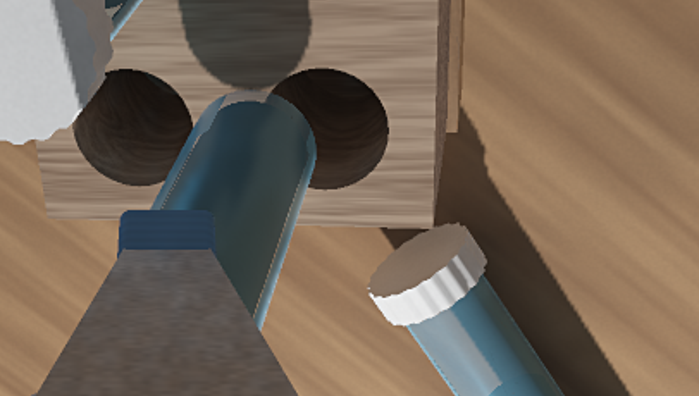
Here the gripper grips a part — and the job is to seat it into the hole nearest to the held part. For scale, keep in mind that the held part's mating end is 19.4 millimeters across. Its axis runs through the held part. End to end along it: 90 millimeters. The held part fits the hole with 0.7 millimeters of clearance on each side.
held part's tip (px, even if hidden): (254, 146)
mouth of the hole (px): (322, 130)
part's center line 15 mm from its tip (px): (236, 189)
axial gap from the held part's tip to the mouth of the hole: 8.5 mm
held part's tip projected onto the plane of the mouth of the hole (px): (263, 124)
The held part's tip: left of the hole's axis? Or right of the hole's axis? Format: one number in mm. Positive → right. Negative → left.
-9.1
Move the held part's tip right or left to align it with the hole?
right
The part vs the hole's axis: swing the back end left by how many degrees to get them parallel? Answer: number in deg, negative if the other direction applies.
0
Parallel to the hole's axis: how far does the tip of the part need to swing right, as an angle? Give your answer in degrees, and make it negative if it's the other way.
0
